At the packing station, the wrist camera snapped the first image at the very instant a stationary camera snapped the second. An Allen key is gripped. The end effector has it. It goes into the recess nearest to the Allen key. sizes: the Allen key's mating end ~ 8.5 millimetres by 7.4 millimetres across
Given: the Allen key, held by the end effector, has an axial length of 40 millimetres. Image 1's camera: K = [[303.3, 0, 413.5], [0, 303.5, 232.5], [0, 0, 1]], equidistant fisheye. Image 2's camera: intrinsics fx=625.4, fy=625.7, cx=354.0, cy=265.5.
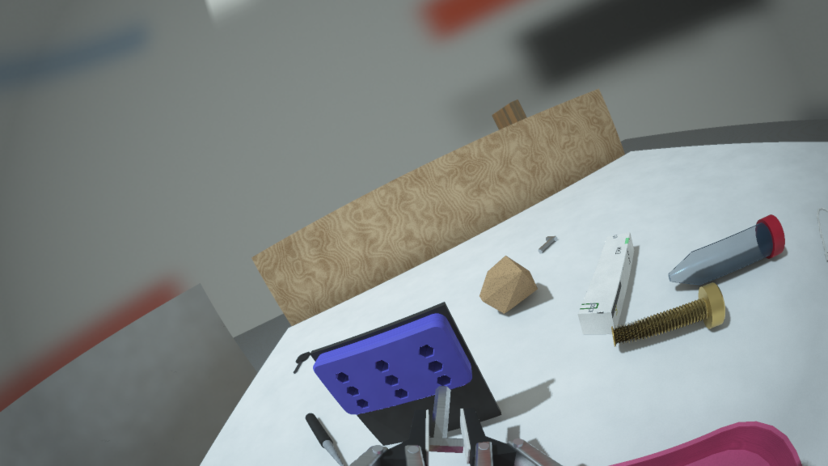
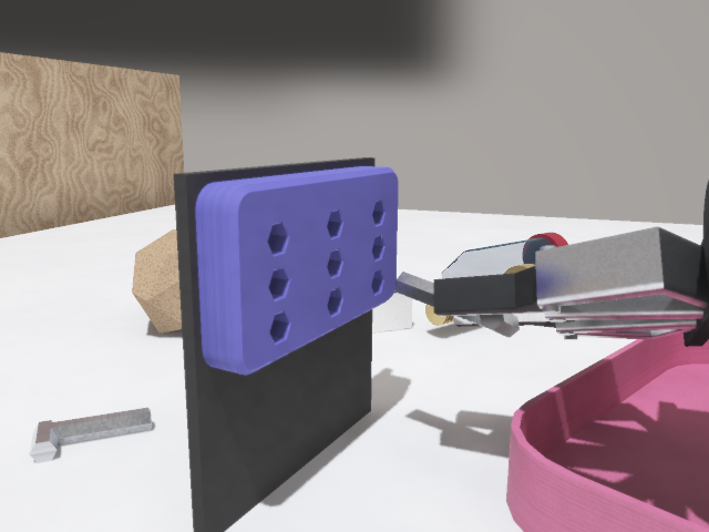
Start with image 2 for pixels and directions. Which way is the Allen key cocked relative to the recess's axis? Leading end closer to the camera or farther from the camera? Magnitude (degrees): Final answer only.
Farther, 5°

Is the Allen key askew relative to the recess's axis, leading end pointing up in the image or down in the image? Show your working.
Leading end at (400, 282)
30 mm back along its center line: (478, 312)
If it were straight, that would be at (486, 294)
The difference has a component of 18.7 px down in the image
At about 3.16 px/mm, that's 18.7 / 3.16 = 5.9 mm
Its back end leans asin(5.9 / 30) = 11° that way, so its leading end points up in the image
=> Up
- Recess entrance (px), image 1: (443, 381)
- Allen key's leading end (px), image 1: (443, 389)
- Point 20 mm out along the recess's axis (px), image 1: (443, 404)
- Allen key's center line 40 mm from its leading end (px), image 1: (436, 451)
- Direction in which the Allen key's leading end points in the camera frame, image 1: [0.14, -0.43, 0.89]
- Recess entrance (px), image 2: (378, 282)
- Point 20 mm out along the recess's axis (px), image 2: (431, 290)
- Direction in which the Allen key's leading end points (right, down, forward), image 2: [-0.78, -0.30, 0.55]
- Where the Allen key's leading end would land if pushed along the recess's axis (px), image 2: (378, 279)
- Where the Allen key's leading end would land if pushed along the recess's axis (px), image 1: (443, 379)

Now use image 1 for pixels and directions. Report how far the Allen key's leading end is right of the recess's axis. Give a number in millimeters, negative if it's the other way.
-0.4
